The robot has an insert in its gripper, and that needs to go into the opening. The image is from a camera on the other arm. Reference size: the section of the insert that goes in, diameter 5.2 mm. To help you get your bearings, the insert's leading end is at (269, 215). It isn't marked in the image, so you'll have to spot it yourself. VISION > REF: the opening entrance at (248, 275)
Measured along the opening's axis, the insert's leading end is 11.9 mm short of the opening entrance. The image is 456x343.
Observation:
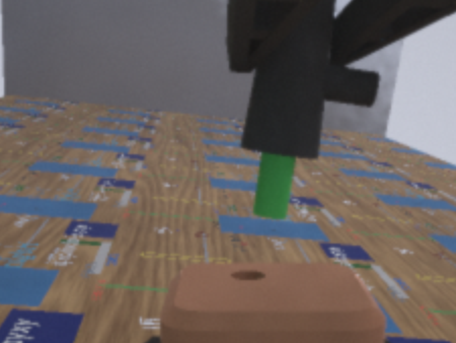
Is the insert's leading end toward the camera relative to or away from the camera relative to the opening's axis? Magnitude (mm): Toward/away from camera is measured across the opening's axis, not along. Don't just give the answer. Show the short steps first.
Leading end at (269, 215), opening at (248, 275)
Gap along the axis ≈ 11.9 mm
Pushed straight in, it lands at (267, 290)
Its miss has a component of 15.0 px toward the camera
Scale that way ≈ 1.74 px/mm
Offset = 15.0 / 1.74 = 8.6 mm
Answer: 8.6 mm toward

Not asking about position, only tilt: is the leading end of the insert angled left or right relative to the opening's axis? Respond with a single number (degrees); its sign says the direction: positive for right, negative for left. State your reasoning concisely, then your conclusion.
Leading end at (269, 215)
20 mm back along its center line: (291, 74)
If it were straight, that would be at (272, 73)
The difference has a component of 19.3 px right
At about 7.09 px/mm, that's 19.3 / 7.09 = 2.7 mm
Its rear end leans asin(2.7 / 20) = 8° that way, so its leading end points left
Answer: -8

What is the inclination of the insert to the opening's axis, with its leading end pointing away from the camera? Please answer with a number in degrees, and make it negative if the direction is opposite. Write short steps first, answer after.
If it were straight, the insert would be seen about 79° from end-on
It's seen about 82° from end-on
Its rear end leans 82 - 79 = 3° away from the camera, so its leading end points toward the camera
Answer: -3
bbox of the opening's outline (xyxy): [231, 270, 265, 280]
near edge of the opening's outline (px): (248, 280)
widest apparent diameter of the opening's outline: 34 px
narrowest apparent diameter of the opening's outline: 10 px
